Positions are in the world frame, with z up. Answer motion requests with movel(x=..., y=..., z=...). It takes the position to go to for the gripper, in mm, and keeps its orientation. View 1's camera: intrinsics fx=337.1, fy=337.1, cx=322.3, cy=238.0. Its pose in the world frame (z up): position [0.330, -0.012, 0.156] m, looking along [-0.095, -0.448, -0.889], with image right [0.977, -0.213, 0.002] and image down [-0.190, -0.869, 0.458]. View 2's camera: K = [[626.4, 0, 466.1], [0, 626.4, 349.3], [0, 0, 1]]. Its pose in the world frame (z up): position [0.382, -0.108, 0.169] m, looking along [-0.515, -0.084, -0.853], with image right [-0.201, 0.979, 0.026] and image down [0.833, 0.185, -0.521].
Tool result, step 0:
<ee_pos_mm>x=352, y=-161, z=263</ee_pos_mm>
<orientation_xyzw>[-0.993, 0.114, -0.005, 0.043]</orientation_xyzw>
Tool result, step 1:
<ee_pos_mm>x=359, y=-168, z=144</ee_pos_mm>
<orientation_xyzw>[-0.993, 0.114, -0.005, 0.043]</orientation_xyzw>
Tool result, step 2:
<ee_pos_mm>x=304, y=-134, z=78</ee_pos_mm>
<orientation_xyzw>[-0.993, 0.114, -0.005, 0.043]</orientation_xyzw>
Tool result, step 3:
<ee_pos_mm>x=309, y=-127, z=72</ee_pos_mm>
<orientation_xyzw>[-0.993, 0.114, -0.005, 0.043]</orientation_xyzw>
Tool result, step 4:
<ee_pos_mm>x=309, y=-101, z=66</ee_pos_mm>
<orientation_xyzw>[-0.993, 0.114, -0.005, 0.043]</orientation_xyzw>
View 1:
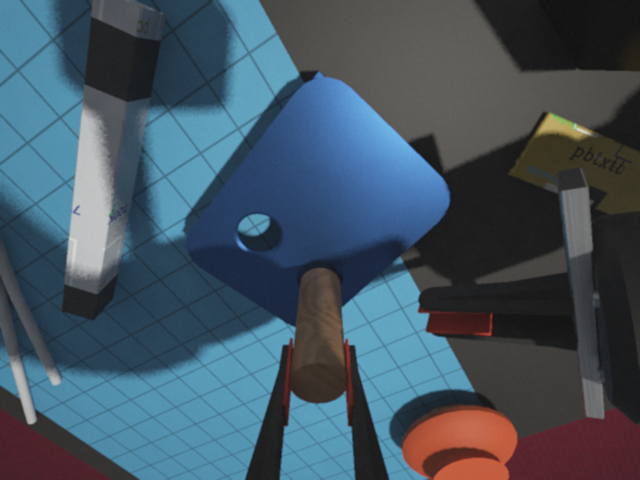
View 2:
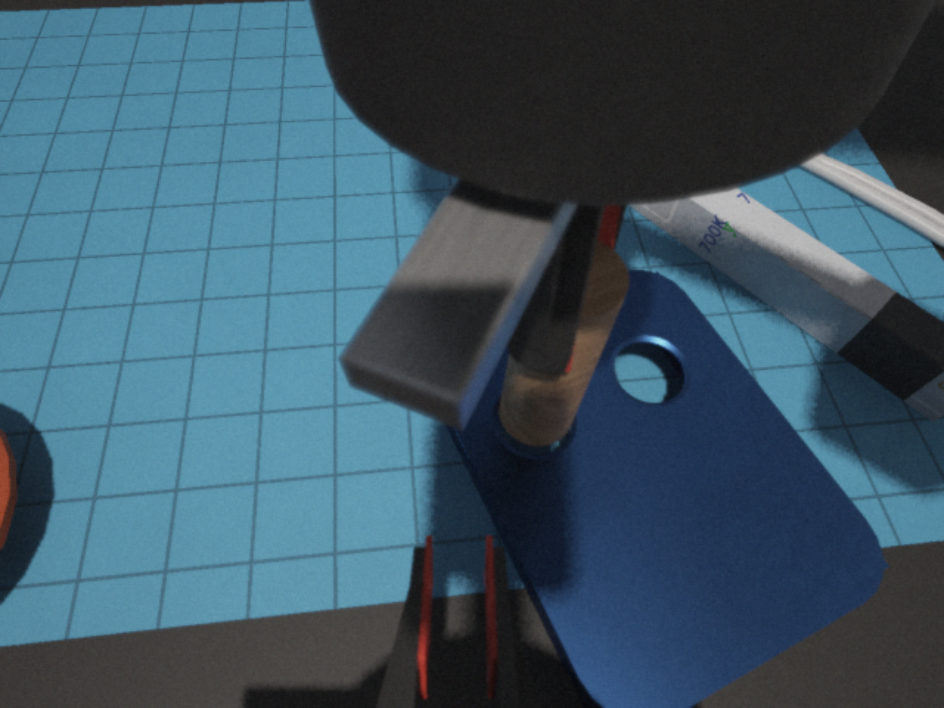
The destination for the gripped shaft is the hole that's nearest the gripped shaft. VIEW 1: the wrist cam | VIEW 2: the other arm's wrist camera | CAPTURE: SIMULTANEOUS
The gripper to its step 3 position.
movel(x=309, y=-127, z=72)
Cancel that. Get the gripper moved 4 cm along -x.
movel(x=269, y=-101, z=66)
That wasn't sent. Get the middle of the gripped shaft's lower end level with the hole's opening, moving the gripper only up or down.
movel(x=309, y=-101, z=61)
